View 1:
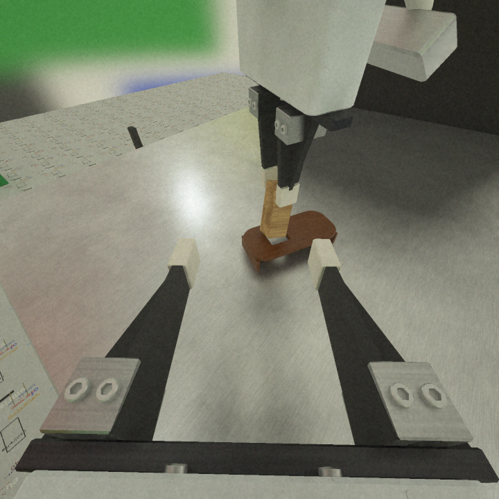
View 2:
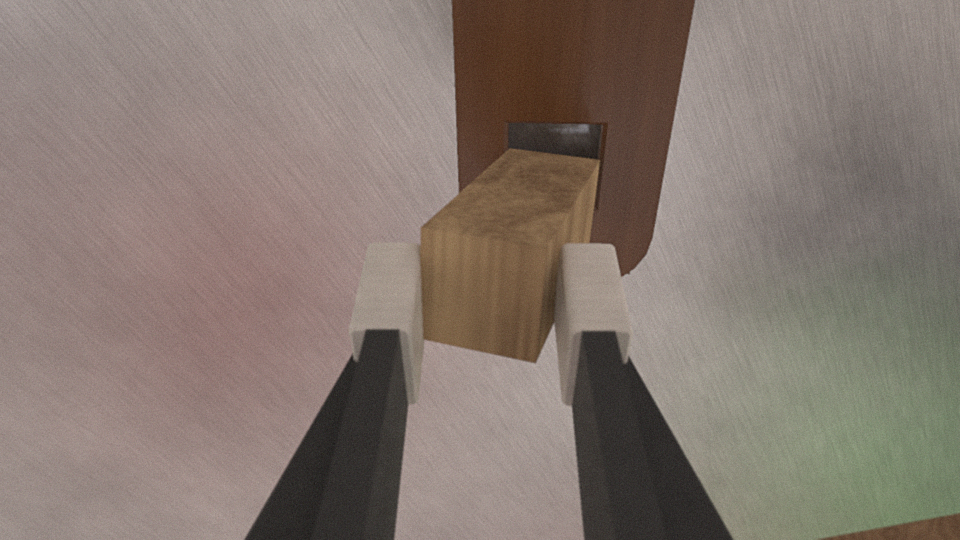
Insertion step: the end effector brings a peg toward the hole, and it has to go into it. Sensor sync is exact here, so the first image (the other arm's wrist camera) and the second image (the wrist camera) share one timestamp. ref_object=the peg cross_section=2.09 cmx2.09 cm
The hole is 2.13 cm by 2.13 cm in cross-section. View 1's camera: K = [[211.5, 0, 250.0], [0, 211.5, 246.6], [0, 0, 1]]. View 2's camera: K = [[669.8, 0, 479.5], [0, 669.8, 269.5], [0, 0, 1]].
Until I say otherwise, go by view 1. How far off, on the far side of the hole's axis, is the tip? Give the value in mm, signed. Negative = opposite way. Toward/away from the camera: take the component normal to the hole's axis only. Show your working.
View 1: tip at [272, 233], hole at [276, 235]
View 2: tip at [549, 197], hole at [552, 167]
Let g be the gap along the axis, d the offset away from view 1's camera, and s the offset to the right in view 1
s ≈ -4.6 mm
In view 1 it looks 1.8 mm out along the axis: 0.71 g + 0.7 d + 0.01 s = 1.8
In view 2 it looks 6.9 mm out along the axis: 0.49 g - 0.53 d - 0.69 s = 6.9
Solving: g = 5.0 mm, d = -2.4 mm
Answer: -2.4
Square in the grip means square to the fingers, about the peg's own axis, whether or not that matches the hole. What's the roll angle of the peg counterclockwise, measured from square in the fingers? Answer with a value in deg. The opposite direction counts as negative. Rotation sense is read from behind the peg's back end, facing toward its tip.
-3
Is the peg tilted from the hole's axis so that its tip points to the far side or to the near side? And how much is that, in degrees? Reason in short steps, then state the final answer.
If it were straight, the peg would be seen about 46° from end-on
It's seen about 65° from end-on
Its back end leans 65 - 46 = 19° to the far side, so its tip points to the near side
Answer: near side, 19°
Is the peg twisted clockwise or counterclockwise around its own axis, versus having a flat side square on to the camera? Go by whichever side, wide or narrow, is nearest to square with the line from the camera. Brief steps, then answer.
Across its tip, its midline runs from [264, 234] to [280, 232]
Square to the camera, that would run from [263, 231] to [282, 234]
So it's rolled about 34° counterclockwise
Answer: counterclockwise
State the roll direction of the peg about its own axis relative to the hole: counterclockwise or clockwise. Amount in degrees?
clockwise, 1°
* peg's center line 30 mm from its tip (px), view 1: [277, 206]
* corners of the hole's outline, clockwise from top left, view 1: [263, 232], [280, 226], [289, 238], [272, 244]
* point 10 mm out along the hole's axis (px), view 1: [277, 228]
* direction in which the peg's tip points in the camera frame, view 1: [-0.11, 0.86, 0.50]
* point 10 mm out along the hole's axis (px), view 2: [553, 189]
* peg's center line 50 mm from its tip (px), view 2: [486, 286]
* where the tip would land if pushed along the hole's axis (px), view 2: [549, 186]
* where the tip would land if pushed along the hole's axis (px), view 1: [272, 236]
